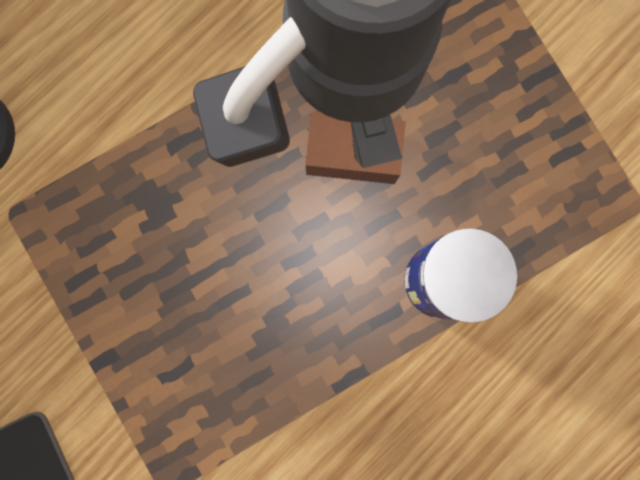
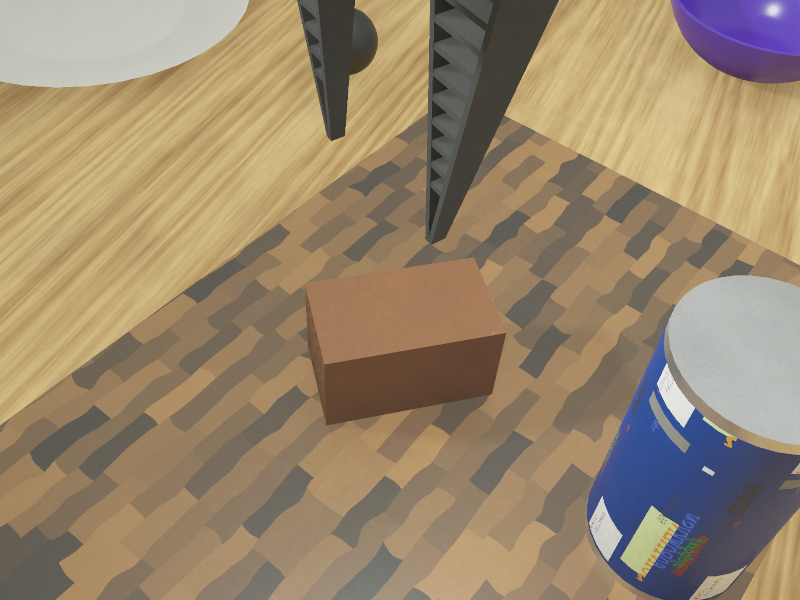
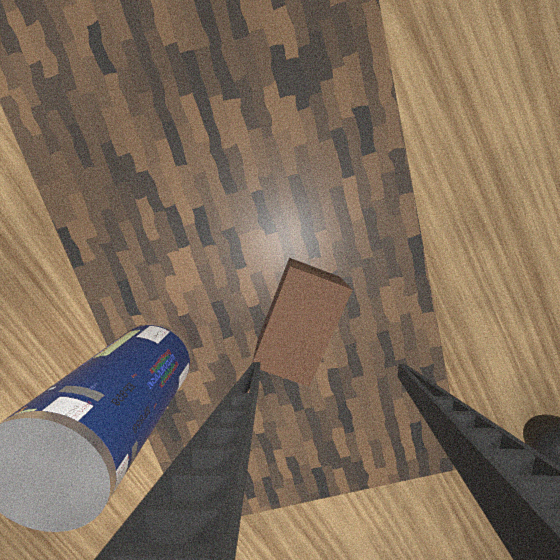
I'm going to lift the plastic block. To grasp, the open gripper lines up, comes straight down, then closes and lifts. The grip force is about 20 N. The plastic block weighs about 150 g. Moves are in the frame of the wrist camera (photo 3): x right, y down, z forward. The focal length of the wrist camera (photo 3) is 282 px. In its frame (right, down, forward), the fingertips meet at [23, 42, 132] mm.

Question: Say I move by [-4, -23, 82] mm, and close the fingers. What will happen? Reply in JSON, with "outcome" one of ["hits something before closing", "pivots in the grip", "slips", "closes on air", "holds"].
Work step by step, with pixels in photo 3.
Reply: Open fingertips: [263, 303] and [347, 304]
Their height above the table: 28 mm
Way in: clear.
The fingers overlap it by 18 mm from their tips.
Width at the pads: 51 mm
Once gripped, the pads press on it about 20° from head-on.
Weight: about 150 g
Center of mass: [298, 318], 13 mm horizontally from the middle of where it's gripped
The pads can hold that.
Answer: {"outcome": "holds"}
